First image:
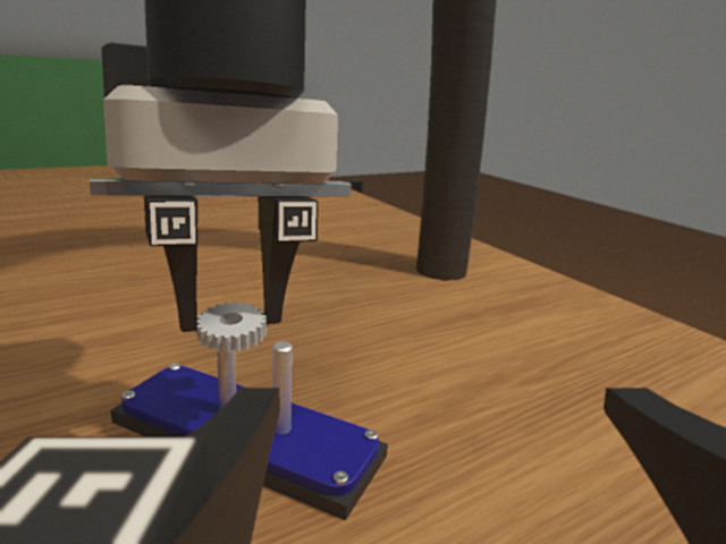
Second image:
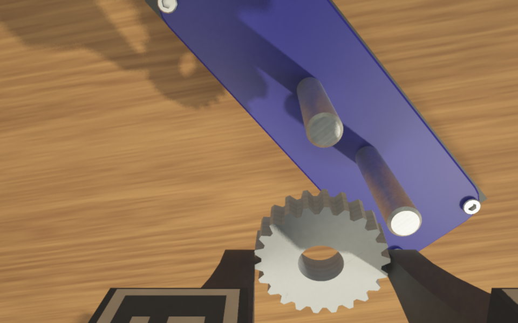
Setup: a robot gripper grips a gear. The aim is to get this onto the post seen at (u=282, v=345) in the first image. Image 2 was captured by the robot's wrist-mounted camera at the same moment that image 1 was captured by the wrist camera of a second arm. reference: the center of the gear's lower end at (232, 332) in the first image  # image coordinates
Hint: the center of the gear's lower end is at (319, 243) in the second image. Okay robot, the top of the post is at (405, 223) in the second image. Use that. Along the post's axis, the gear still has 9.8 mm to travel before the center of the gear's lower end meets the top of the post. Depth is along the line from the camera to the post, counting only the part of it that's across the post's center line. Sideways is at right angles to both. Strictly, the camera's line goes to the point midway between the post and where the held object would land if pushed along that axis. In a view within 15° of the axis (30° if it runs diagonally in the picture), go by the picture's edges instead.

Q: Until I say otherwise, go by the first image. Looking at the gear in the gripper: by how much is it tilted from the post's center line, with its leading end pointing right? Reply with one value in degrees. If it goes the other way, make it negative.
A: 1
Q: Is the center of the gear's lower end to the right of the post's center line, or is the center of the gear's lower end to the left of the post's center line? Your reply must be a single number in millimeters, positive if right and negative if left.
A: -22.0
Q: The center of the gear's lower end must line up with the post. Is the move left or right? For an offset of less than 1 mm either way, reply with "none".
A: Right
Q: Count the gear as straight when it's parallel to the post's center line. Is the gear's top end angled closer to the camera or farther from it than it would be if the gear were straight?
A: It's angled closer to the camera.
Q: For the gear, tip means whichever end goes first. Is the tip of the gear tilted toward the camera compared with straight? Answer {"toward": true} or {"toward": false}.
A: {"toward": false}
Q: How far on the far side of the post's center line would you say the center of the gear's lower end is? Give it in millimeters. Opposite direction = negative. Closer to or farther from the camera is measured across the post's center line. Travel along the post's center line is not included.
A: -5.1
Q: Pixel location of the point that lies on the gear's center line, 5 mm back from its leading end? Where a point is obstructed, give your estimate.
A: (231, 323)
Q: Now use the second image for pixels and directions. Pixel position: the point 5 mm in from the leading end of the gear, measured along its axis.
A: (320, 257)
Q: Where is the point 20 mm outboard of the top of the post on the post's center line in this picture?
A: (433, 272)
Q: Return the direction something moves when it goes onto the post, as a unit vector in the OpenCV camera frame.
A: [0.04, -0.37, 0.93]
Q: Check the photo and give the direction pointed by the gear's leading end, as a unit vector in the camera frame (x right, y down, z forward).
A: [0.08, -0.45, 0.89]
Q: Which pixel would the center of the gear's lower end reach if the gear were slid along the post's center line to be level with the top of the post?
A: (315, 222)
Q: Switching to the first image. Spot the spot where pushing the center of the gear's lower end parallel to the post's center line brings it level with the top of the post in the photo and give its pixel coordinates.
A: (232, 352)
